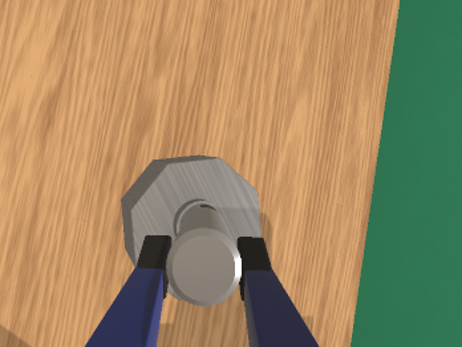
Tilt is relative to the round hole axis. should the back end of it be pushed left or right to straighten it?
right
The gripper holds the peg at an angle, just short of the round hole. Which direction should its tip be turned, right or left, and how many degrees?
Left, 20 degrees
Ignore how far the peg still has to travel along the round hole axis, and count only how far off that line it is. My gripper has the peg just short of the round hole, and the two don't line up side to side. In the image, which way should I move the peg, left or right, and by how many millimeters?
Right, 7.7 mm
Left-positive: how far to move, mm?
-7.7 mm
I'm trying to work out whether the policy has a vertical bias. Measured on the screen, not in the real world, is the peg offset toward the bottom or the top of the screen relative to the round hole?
Top
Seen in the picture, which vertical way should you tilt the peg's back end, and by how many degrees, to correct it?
Down, 6°
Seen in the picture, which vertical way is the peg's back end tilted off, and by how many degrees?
Up, 6°
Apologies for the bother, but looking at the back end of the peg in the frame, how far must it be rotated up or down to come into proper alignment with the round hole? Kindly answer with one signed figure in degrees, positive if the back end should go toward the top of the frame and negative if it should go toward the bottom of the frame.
-6°
